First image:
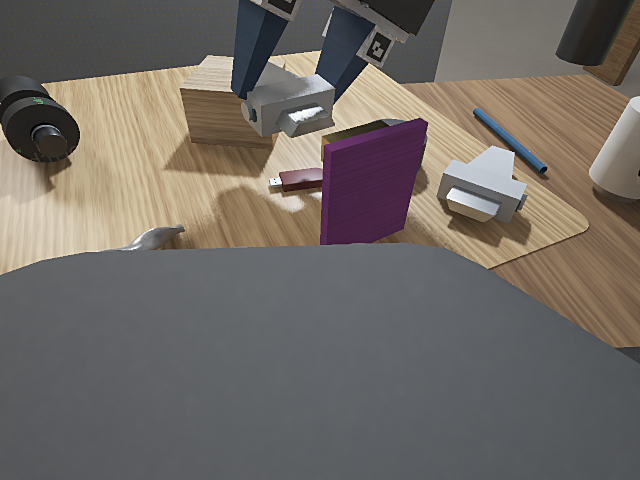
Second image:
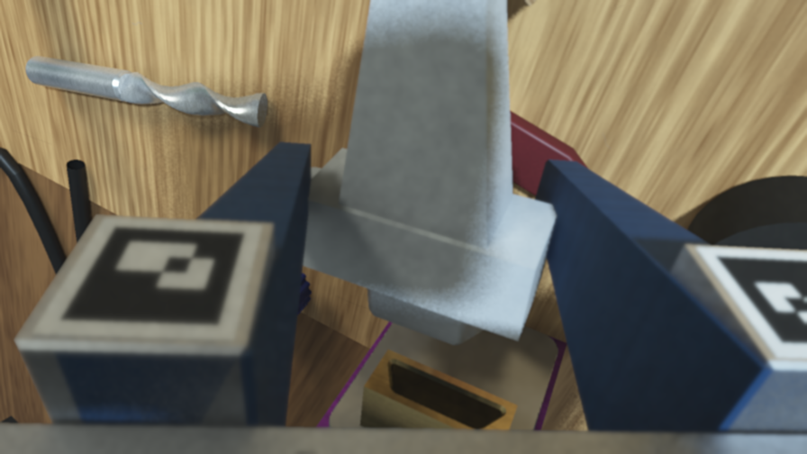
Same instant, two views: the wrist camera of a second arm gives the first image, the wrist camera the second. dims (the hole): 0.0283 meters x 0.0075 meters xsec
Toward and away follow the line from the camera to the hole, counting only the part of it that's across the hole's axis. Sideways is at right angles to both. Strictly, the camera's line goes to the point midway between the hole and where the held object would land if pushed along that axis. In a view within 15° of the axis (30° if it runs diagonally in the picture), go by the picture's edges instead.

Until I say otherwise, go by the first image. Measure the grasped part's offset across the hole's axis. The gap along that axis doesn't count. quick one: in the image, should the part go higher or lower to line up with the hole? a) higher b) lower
a
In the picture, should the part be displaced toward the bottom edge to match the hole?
No
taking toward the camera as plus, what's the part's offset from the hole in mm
+5.6 mm
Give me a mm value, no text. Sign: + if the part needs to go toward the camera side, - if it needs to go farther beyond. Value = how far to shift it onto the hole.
-5.6
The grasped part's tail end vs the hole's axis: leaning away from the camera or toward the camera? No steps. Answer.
toward
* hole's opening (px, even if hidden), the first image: [351, 139]
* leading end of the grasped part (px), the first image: [314, 126]
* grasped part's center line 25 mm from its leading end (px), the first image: [288, 102]
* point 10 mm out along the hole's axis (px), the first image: [339, 130]
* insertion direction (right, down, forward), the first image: [0.53, 0.59, -0.60]
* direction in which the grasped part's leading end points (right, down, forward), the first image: [0.56, 0.64, -0.52]
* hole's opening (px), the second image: [440, 395]
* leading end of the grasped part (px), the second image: [419, 319]
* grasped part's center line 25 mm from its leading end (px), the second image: [424, 230]
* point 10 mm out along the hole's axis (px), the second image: [447, 367]
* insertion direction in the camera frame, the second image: [-0.10, 0.80, 0.60]
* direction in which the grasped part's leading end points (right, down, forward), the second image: [-0.02, 0.76, 0.64]
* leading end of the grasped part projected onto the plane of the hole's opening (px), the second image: [408, 379]
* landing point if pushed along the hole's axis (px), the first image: [336, 145]
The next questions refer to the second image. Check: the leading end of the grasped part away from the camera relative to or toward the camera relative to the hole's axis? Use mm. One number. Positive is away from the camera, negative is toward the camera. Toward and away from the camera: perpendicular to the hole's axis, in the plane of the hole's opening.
2.6
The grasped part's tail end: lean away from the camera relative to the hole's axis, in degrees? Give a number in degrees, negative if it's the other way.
-4
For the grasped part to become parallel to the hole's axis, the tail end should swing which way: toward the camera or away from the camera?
away
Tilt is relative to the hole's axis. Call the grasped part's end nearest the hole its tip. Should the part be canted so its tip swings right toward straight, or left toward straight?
Left
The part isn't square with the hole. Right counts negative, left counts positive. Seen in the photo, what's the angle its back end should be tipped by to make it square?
-4°
